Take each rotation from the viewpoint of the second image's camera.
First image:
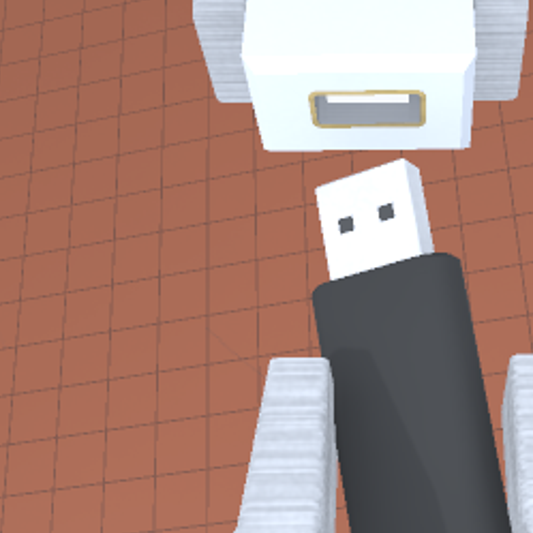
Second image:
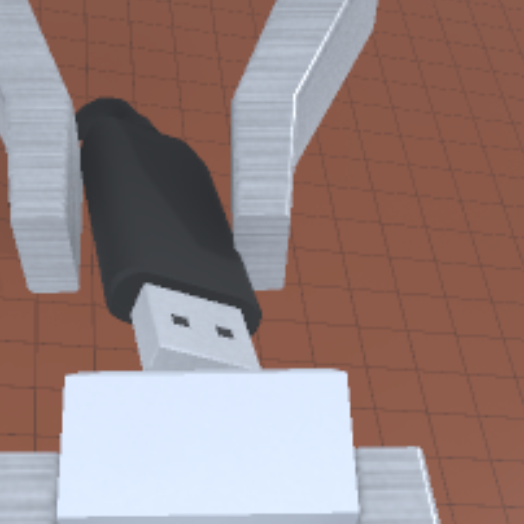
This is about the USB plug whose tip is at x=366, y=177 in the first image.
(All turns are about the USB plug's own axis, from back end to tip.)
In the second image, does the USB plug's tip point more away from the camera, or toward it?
Toward
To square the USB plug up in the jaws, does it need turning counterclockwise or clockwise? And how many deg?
Counterclockwise, 24 degrees
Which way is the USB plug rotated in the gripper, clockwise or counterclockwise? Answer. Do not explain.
Clockwise
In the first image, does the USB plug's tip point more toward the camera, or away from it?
Away
